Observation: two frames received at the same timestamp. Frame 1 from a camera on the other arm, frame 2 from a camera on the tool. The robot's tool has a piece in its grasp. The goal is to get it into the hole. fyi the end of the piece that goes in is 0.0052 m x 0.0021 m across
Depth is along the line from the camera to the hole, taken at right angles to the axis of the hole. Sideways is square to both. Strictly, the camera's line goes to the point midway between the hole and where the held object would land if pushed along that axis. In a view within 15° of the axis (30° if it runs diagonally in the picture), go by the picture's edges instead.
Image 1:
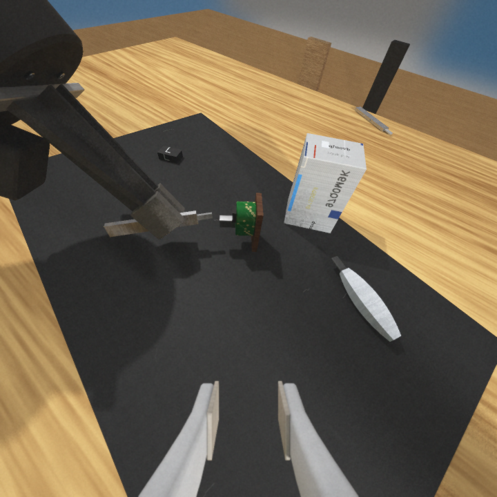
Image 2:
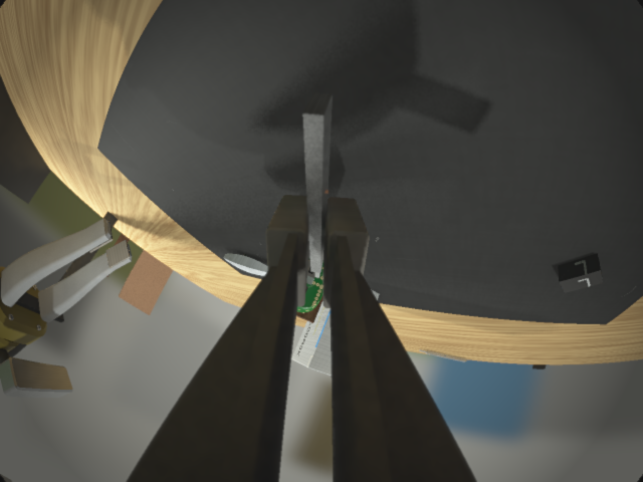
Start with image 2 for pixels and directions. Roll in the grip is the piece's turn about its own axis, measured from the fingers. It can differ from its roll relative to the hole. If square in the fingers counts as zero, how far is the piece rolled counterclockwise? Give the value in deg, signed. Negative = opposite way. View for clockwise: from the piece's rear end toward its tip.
-9

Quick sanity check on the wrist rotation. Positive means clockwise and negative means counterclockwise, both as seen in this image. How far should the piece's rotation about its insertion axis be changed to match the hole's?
10°

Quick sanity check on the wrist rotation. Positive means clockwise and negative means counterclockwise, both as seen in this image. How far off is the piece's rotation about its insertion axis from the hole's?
-10°

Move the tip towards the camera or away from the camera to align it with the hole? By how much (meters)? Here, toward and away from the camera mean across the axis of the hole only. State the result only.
0.003 m away

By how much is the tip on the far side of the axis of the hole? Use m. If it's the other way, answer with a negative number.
-0.003

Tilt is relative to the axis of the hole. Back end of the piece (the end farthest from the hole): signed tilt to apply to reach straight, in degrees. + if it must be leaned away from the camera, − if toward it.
-4°

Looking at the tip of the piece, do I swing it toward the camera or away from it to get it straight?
Away
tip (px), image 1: (212, 215)
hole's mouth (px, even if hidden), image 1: (219, 221)
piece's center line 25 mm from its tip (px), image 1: (183, 219)
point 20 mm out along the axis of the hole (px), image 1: (196, 220)
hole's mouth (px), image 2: (312, 268)
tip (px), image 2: (318, 273)
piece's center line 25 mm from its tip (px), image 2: (318, 247)
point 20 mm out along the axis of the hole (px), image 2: (317, 254)
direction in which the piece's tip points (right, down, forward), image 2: [-0.01, 0.53, 0.85]
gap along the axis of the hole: 0.007 m
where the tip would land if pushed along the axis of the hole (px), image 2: (316, 276)
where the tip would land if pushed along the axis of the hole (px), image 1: (219, 215)
